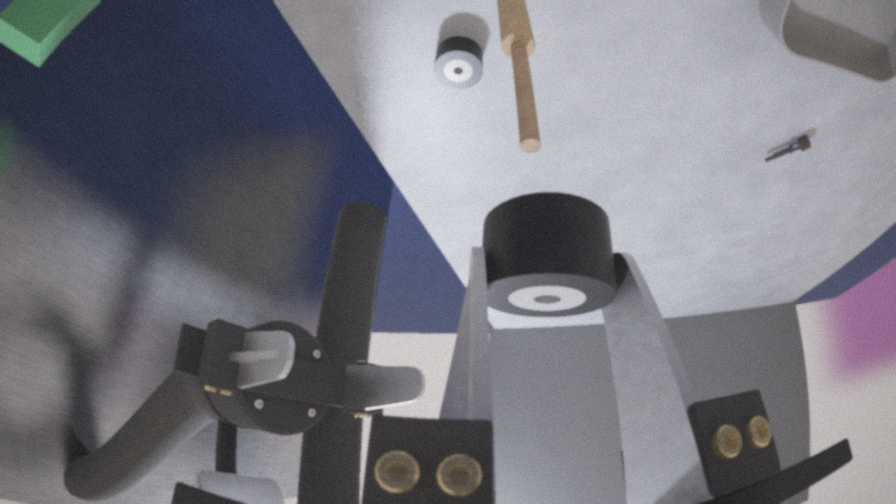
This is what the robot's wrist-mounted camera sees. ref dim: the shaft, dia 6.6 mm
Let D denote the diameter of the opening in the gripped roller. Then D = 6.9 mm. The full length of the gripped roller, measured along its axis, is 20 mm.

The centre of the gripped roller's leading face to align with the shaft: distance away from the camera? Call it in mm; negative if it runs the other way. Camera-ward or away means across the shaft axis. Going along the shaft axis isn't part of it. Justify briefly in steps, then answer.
Leading end at (546, 225), shaft at (530, 146)
Gap along the axis ≈ 28.3 mm
Pushed straight on, it lands at (538, 144)
Its miss has a component of 1.5 px towards the camera
Scale that way ≈ 2.18 px/mm
Offset = 1.5 / 2.18 = 0.7 mm
Answer: 0.7
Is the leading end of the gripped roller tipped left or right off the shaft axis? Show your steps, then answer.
Leading end at (546, 225)
10 mm back along its center line: (547, 261)
If it were straight, that would be at (548, 261)
The difference has a component of 1.7 px left
At about 3.99 px/mm, that's 1.7 / 3.99 = 0.4 mm
Its back end leans asin(0.4 / 10) = 2° that way, so its leading end points right
Answer: right
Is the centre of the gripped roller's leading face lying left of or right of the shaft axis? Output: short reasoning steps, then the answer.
Leading end at (546, 225), shaft at (530, 146)
Gap along the axis ≈ 28.3 mm
Pushed straight on, it lands at (538, 144)
Its miss has a component of 8.4 px right
Scale that way ≈ 3.28 px/mm
Offset = 8.4 / 3.28 = 2.6 mm
Answer: right
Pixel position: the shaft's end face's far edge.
(531, 153)
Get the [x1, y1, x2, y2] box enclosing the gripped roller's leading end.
[483, 189, 609, 252]
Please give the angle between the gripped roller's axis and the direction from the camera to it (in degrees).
61
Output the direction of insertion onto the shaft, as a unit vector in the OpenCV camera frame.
[0.06, -0.90, 0.44]
